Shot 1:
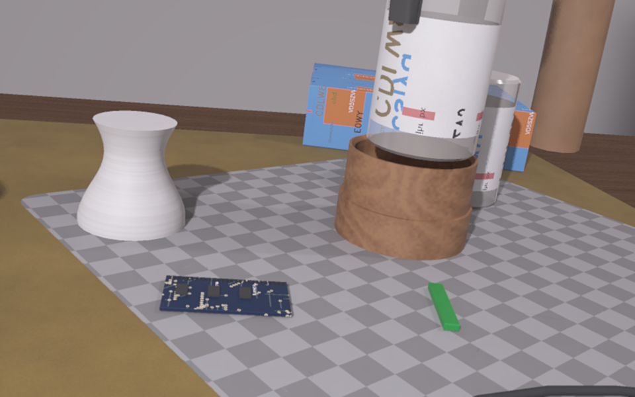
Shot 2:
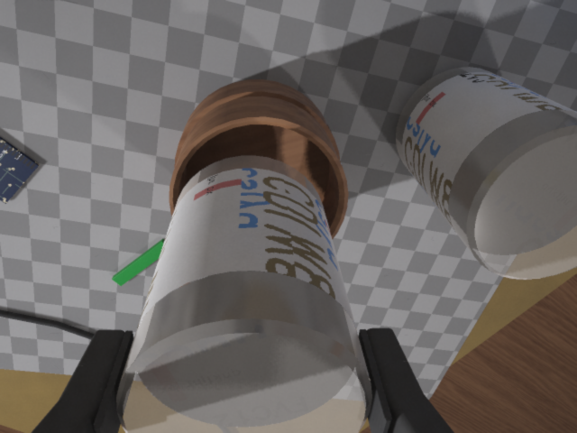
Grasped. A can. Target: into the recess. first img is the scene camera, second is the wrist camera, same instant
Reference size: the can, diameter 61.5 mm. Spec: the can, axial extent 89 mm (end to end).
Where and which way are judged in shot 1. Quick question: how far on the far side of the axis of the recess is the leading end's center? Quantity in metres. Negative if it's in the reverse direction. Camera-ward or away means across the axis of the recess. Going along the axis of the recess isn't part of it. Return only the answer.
-0.0064

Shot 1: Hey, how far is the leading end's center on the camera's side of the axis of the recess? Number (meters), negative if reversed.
+0.0064

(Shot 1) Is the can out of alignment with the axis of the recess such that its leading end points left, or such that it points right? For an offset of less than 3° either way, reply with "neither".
neither

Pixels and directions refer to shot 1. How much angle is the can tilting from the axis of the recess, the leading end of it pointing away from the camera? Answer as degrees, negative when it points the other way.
+1
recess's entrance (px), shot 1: [413, 150]
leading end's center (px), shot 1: [419, 145]
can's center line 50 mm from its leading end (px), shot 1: [435, 57]
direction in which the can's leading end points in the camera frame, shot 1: [-0.12, 0.93, 0.34]
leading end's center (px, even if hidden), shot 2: [250, 222]
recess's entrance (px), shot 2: [260, 204]
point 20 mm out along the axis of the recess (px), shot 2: [261, 229]
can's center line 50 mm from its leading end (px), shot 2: [249, 305]
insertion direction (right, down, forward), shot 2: [-0.08, -0.51, 0.86]
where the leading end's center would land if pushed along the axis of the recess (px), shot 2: [250, 216]
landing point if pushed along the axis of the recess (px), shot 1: [418, 154]

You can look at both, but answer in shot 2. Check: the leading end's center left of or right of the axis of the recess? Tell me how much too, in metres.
left, 0.0042 m

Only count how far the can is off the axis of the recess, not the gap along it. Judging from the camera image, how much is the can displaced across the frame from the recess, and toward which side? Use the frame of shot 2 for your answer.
4.2 mm toward the left
